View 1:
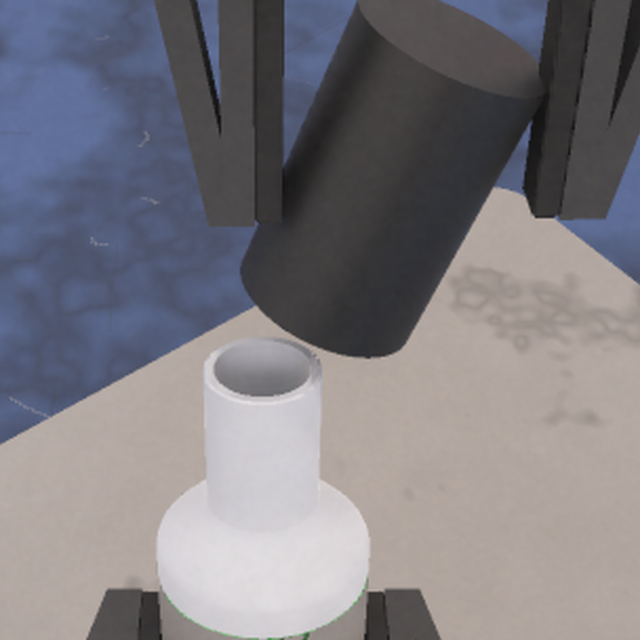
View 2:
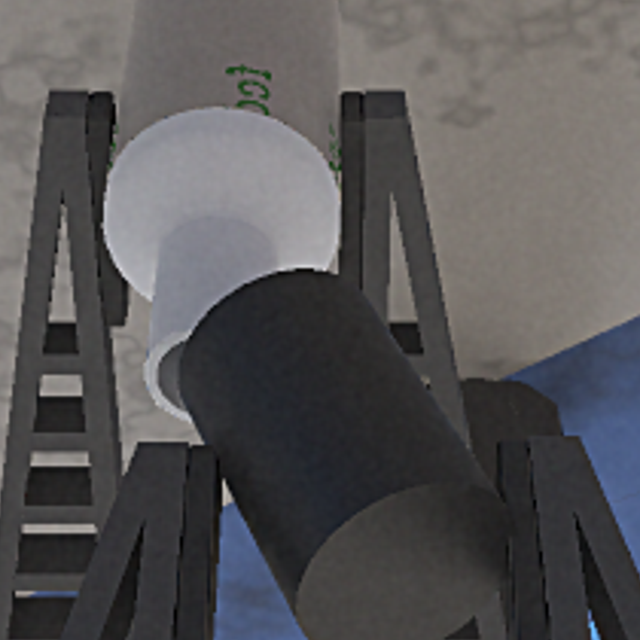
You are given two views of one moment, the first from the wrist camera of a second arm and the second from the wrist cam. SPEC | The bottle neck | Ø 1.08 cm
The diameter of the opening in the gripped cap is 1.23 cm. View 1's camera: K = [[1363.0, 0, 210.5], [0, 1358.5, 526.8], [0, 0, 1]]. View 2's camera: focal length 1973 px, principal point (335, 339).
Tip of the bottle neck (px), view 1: (262, 368)
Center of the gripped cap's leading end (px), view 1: (324, 301)
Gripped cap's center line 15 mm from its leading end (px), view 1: (395, 159)
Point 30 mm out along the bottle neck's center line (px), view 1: (261, 40)
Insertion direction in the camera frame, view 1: [0.03, 0.75, 0.66]
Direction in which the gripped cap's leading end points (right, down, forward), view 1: [-0.35, 0.70, 0.63]
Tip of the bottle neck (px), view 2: (210, 377)
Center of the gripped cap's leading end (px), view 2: (277, 354)
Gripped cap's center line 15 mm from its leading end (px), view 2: (349, 475)
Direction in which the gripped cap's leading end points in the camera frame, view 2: [-0.37, -0.59, 0.72]
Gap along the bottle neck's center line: 3.5 mm
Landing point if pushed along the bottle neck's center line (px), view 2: (278, 326)
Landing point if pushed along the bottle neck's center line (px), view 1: (323, 334)

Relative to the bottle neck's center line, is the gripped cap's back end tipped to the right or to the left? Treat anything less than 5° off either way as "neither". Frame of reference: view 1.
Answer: Right

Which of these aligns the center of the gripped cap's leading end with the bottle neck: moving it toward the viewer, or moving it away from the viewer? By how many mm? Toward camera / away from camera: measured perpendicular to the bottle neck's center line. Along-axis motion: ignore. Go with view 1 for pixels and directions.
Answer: 5.6 mm toward

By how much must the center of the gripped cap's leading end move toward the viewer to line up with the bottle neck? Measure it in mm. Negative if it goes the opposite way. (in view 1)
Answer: 5.6

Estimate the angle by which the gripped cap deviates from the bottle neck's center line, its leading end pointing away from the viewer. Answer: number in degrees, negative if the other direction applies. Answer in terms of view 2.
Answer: 2

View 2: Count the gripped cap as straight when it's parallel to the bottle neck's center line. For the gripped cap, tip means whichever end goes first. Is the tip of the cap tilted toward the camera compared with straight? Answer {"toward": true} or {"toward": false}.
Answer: {"toward": false}
